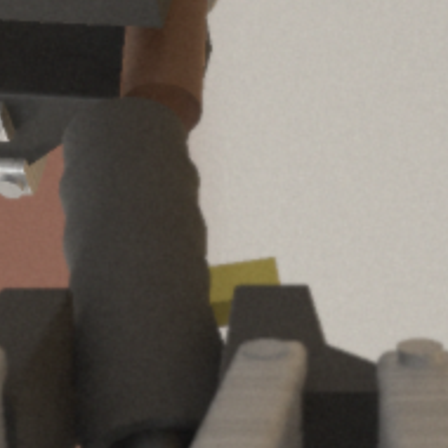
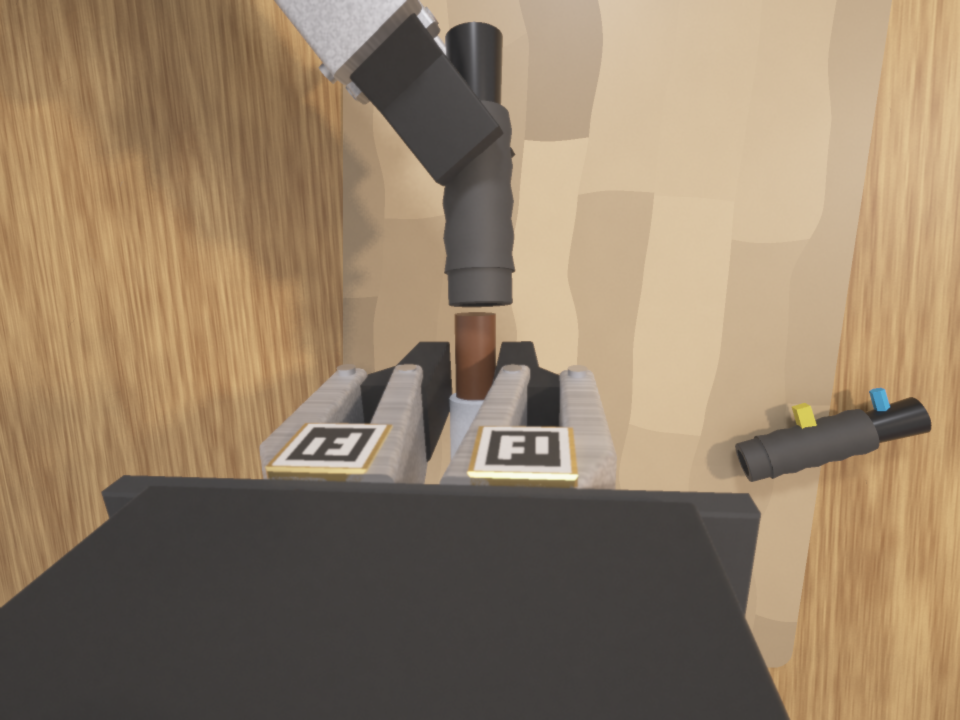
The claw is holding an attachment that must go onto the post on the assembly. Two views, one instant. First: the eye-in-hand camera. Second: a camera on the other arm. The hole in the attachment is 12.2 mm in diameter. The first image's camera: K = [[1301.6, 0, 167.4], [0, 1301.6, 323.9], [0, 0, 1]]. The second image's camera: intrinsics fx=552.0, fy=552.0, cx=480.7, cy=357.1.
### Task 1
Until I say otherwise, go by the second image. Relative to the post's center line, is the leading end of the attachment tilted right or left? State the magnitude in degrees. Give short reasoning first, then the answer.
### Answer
Leading end at [480, 304]
50 mm back along its center line: [476, 122]
If it were straight, that would be at [478, 112]
The difference has a component of 3.0 px left
At about 3.74 px/mm, that's 3.0 / 3.74 = 0.8 mm
Its rear end leans asin(0.8 / 50) = 1° that way, so its leading end points right
Answer: right, 1°
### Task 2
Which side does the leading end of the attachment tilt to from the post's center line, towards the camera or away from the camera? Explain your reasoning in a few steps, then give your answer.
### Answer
If it were straight, the attachment would be seen about 85° from end-on
It's seen about 95° from end-on
Its rear end leans 95 - 85 = 10° away from the camera, so its leading end points towards the camera
Answer: towards
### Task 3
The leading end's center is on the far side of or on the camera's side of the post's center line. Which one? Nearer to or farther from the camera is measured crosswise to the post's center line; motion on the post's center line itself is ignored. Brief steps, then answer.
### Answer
The second image: leading end at [480, 304], post at [475, 314]
The first image: leading end at [124, 140], post at [160, 111]
Let g be the gap along the axis, d the offset away from the second image's camera, and s the offset to the right in the second image
s ≈ 1.6 mm
In the second image it looks 2.5 mm out along the axis: 1.0 g + 0.1 d = 2.5
In the first image it looks -4.8 mm across the axis (right is positive): 0.95 d + 0.32 s = -4.8
Solving: g = 3.1 mm, d = -5.6 mm
Answer: camera's side
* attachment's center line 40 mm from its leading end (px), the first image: [149, 373]
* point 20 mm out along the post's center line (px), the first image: [152, 224]
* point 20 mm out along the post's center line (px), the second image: [474, 242]
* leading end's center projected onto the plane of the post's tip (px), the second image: [480, 315]
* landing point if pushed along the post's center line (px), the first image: [125, 124]
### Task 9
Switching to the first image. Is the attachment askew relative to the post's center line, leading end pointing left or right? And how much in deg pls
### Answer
left, 8°
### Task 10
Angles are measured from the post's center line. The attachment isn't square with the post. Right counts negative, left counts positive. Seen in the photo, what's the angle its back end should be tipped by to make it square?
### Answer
8°
